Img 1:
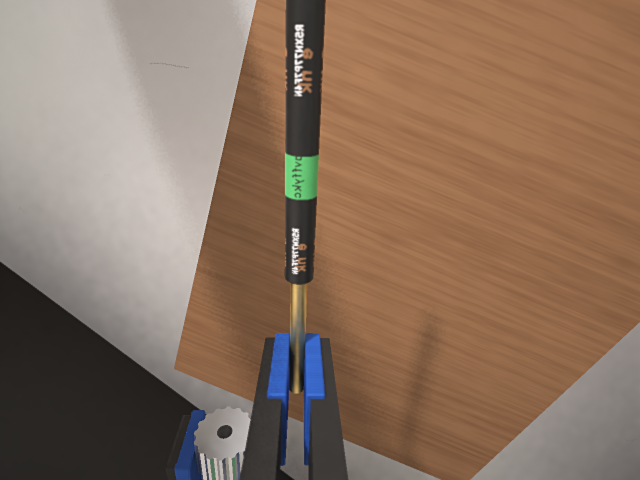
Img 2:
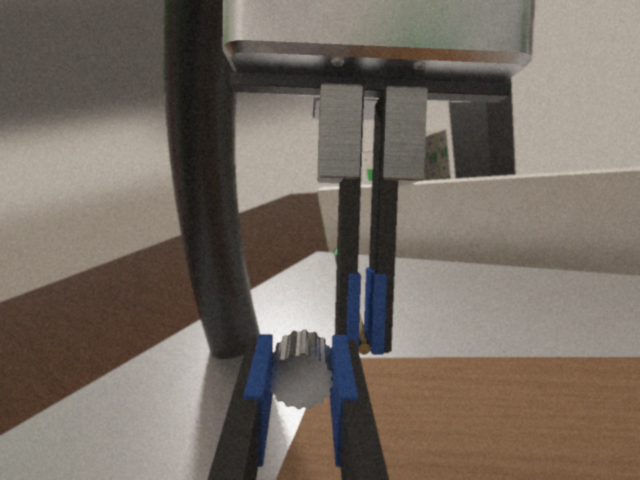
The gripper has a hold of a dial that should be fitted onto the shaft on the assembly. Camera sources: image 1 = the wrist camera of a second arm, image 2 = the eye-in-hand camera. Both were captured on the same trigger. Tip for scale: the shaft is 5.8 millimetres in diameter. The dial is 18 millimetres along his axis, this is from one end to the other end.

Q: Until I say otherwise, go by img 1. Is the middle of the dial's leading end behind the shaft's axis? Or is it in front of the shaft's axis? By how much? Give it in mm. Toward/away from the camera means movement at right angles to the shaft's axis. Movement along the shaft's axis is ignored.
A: 3.2 mm in front
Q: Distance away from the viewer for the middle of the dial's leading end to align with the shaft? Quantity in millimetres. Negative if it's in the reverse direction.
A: +3.2
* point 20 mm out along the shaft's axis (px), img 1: (295, 421)
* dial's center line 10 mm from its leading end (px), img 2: (301, 369)
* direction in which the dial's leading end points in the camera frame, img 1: [0.06, -0.89, -0.45]
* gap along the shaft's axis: 17.0 mm
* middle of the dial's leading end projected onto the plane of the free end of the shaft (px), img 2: (303, 334)
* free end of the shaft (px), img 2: (364, 349)
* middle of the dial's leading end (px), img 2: (302, 355)
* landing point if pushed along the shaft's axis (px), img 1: (221, 402)
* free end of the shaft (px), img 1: (296, 387)
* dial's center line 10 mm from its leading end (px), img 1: (226, 447)
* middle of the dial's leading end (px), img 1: (224, 431)
